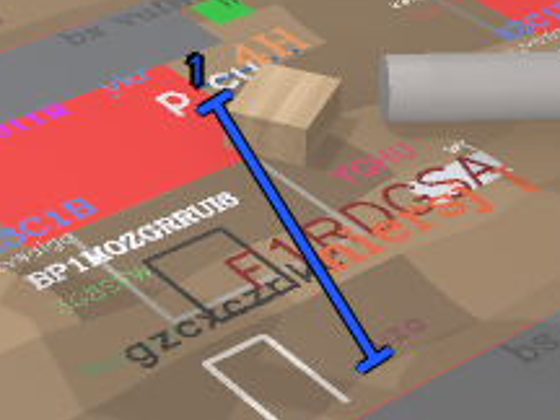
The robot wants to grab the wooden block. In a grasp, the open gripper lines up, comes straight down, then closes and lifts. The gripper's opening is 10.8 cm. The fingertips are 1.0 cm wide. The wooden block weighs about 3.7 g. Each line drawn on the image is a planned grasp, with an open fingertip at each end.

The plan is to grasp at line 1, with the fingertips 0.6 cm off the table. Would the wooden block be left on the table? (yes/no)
yes
